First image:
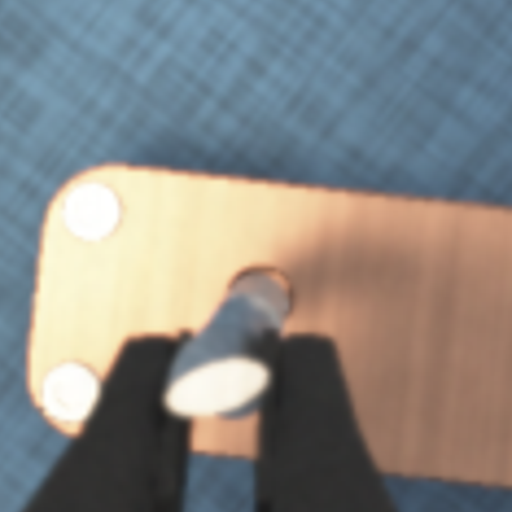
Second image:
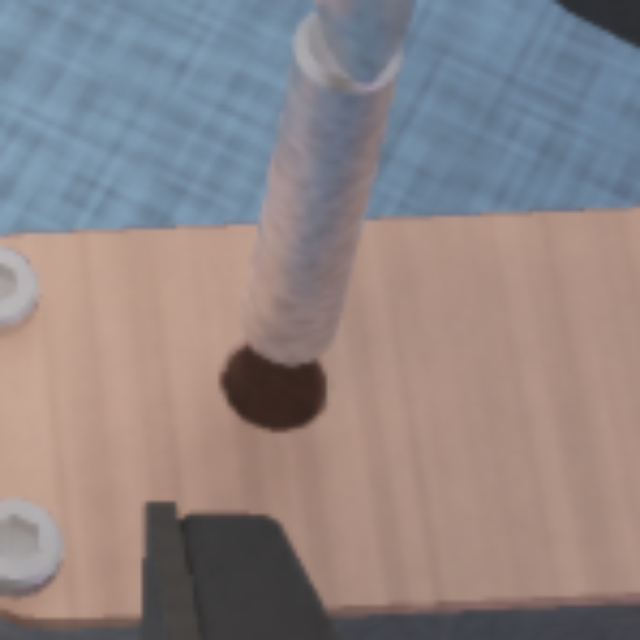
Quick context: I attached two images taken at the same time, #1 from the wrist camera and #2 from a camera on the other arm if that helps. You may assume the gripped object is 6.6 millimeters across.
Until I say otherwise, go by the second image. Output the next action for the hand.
It's lined up and straight, so guide it straight in.
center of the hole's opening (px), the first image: [259, 300]
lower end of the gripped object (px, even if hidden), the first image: [257, 304]
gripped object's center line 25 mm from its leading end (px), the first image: [248, 323]
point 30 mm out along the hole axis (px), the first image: [248, 322]
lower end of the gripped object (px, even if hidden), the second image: [288, 326]
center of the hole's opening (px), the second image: [275, 381]
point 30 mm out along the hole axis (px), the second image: [326, 149]
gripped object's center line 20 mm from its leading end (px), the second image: [322, 169]
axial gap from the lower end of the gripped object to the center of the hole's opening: 7.6 mm
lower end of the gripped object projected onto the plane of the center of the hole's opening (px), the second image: [276, 380]
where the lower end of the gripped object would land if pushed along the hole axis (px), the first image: [259, 299]
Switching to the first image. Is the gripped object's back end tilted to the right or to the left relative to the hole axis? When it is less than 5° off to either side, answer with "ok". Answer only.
ok
